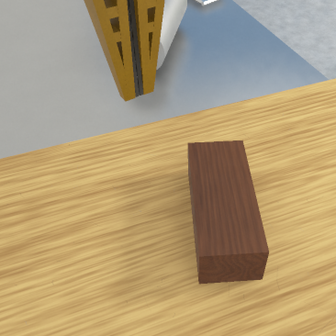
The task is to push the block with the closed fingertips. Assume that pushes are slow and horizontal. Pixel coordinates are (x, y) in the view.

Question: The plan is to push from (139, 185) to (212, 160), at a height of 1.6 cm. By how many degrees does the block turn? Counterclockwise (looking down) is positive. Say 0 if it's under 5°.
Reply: -24
